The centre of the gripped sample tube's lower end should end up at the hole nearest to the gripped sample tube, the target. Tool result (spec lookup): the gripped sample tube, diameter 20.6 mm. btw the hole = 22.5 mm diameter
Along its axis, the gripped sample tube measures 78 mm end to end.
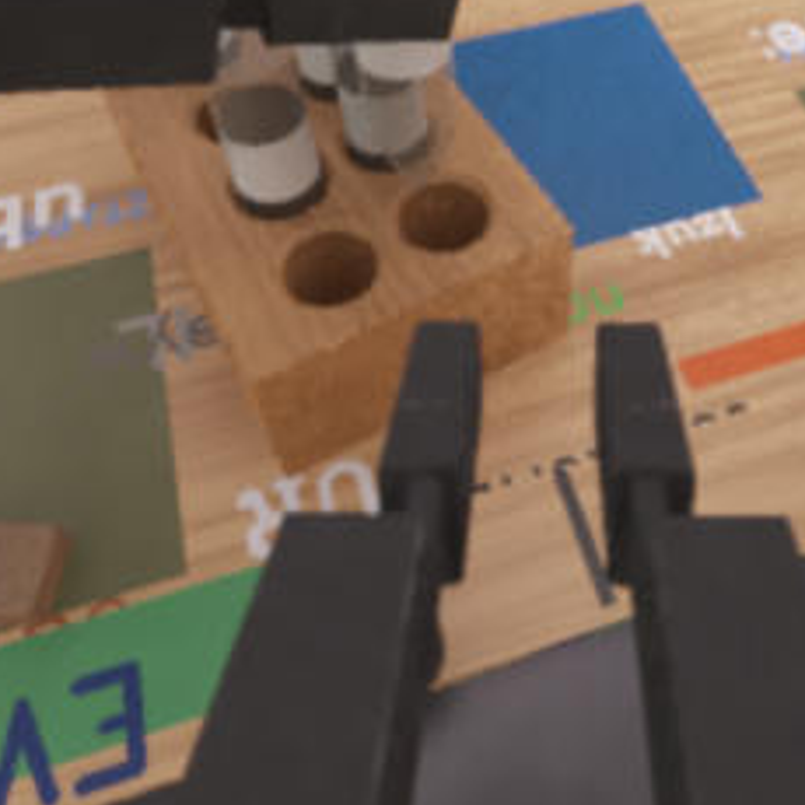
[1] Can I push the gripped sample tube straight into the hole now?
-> No. Swing the gripped sample tube's tail end 5° nearer to the camera, pivoting on its tip. Shift the gripped sample tube 5 mm to the right and 5 mm nearer to the camera. Then push it straight in.
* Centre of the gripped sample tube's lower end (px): (419, 181)
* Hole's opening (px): (442, 211)
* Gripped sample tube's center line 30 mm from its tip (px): (407, 83)
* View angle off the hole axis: 40°
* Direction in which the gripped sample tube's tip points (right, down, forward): [0.00, 0.72, 0.69]
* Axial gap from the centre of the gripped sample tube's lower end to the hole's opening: 6 mm
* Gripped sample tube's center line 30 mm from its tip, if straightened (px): (407, 91)
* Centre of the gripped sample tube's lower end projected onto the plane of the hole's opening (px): (421, 198)
